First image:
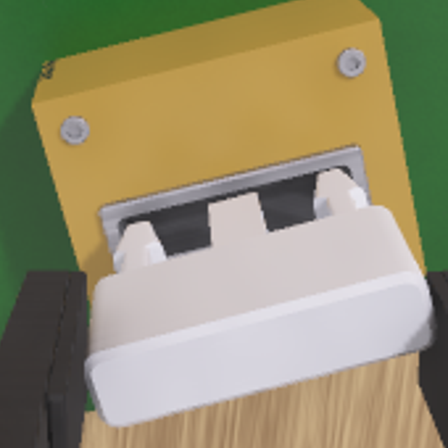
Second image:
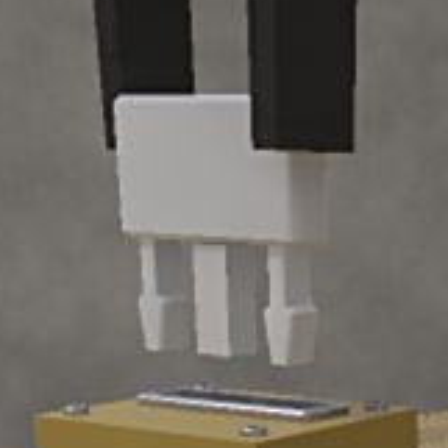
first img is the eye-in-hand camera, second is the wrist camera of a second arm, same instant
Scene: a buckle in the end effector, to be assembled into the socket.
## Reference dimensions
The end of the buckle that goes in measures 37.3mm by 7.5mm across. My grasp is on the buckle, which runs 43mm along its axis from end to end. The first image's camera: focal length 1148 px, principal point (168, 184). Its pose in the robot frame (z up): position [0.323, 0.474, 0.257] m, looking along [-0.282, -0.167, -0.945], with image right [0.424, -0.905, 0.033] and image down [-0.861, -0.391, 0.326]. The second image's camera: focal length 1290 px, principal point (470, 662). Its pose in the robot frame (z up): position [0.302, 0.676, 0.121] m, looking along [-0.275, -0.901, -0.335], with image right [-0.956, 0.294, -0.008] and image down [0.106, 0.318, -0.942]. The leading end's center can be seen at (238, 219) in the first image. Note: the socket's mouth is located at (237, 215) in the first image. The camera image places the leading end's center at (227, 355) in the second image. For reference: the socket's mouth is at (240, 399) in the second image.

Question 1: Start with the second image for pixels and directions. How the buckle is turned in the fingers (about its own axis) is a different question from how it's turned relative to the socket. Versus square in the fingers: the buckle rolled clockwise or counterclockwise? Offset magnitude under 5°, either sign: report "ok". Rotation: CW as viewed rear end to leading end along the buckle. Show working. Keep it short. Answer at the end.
Across its leading end, its midline runs from (159, 347) to (300, 363)
Square in the fingers, that would run from (180, 345) to (280, 365)
So it's rolled about 16° counterclockwise
So: Counterclockwise

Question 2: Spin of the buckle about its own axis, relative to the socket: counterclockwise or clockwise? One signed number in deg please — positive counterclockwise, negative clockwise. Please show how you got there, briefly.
Across its leading end, its midline runs from (159, 347) to (300, 363)
Matched to the socket, that would run from (162, 347) to (297, 363)
So it's rolled about 3° counterclockwise
So: 3

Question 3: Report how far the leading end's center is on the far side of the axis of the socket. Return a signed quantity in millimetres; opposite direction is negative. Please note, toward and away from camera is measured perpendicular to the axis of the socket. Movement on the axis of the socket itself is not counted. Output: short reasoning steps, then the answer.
The second image: leading end at (227, 355), socket at (240, 399)
The first image: leading end at (238, 219), socket at (237, 215)
Let g be the gap along the axis, d the offset away from the second image's camera, and s the offset to the right in the second image
s ≈ -1.7 mm
In the second image it looks 7.9 mm out along the axis: 0.99 g + 0.14 d = 7.9
In the first image it looks 0.0 mm across the axis (right is positive): 0.69 d - 0.72 s = 0.0
Solving: g = 8.2 mm, d = -1.8 mm
So: -1.8
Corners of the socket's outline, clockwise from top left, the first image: (115, 219), (349, 163), (359, 210), (128, 265)
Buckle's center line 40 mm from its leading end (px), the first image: (257, 342)
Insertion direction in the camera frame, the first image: [-0.03, -0.33, 0.94]
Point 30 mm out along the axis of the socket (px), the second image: (228, 228)
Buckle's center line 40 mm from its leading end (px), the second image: (217, 117)
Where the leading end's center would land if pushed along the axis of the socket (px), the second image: (230, 400)
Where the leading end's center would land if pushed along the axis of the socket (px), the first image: (233, 201)
